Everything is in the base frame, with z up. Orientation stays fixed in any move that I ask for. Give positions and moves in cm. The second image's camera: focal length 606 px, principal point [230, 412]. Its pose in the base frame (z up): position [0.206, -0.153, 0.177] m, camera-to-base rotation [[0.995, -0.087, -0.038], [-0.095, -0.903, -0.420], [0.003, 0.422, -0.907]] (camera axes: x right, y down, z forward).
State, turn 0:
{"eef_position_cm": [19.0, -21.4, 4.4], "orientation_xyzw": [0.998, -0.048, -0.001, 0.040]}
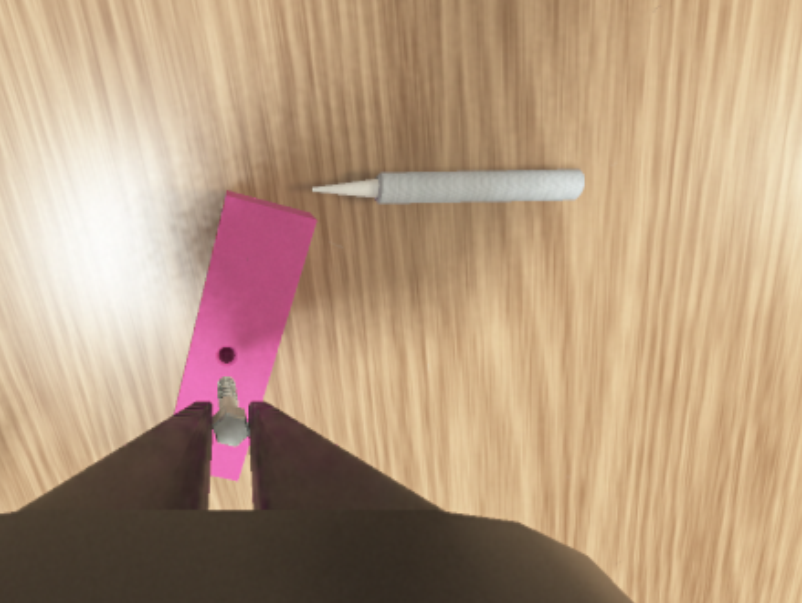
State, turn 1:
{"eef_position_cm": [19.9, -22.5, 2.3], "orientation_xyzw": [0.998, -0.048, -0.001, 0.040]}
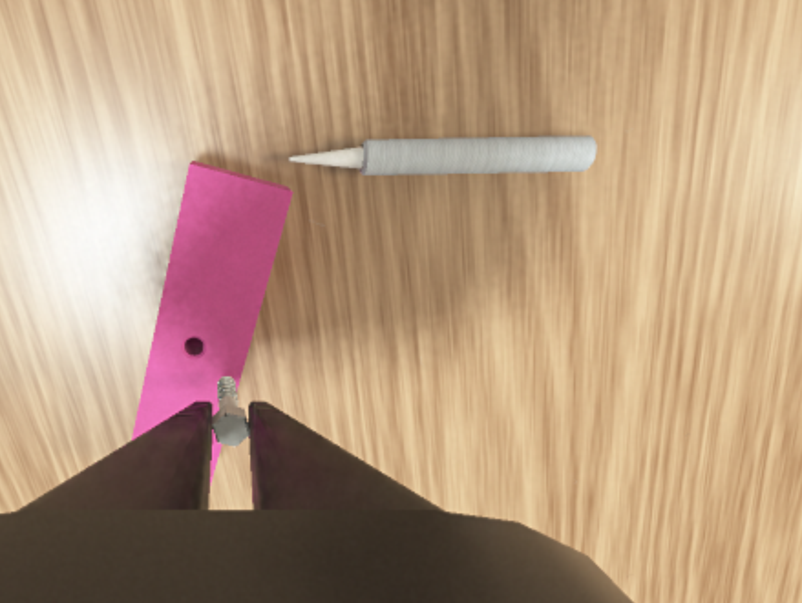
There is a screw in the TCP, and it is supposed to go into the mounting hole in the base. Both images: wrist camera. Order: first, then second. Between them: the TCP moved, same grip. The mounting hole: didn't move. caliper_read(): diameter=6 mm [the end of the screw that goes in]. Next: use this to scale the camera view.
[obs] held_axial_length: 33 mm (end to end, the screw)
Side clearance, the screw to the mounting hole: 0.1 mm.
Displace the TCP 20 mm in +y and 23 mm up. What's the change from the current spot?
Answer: [0.0, 2.0, 2.3]
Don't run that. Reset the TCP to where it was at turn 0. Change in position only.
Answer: [-0.9, 1.1, 2.1]
